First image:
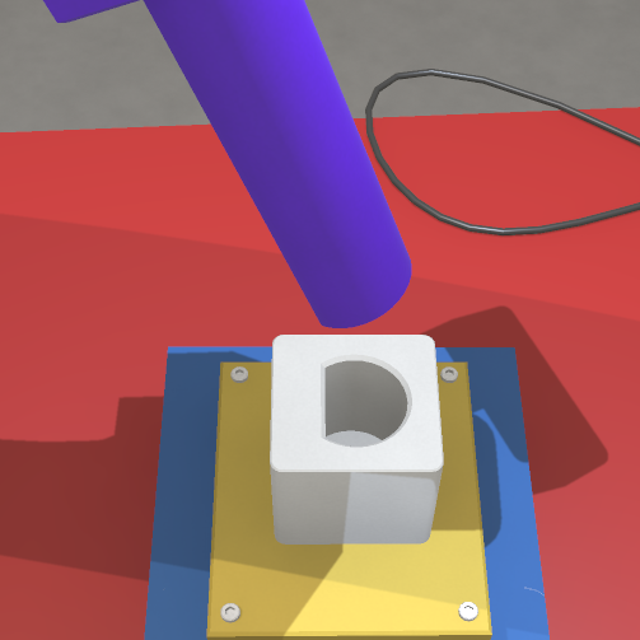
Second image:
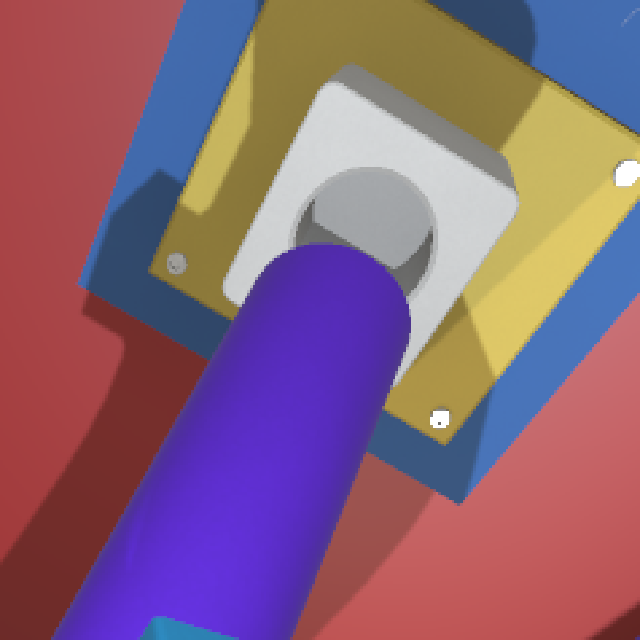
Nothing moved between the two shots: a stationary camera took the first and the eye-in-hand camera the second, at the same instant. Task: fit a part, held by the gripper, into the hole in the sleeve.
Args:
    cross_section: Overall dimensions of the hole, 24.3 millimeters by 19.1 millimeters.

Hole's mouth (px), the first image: (355, 399)
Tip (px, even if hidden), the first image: (356, 284)
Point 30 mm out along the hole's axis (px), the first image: (359, 315)
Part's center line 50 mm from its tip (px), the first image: (263, 92)
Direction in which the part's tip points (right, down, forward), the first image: [0.32, 0.49, 0.81]
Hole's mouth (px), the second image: (361, 250)
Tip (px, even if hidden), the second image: (329, 318)
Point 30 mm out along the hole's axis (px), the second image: (346, 299)
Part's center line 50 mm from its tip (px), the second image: (209, 568)
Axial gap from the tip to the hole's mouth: 3.83 cm
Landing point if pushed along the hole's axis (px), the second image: (351, 252)
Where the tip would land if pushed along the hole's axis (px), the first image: (350, 395)
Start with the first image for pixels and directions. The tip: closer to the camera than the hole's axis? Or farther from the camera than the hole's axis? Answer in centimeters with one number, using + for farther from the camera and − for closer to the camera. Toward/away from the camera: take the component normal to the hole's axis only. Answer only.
0.12
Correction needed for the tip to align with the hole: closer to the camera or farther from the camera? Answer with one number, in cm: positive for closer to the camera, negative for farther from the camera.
0.12
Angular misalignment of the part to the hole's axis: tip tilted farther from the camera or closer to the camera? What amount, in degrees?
Farther, 1°
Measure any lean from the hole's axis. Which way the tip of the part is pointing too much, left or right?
It points too much to the right.
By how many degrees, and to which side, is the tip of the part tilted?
20° to the right
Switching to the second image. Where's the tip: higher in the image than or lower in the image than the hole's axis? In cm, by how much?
Lower, 0.04 cm
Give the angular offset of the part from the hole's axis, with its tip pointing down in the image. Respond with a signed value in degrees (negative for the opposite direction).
-18
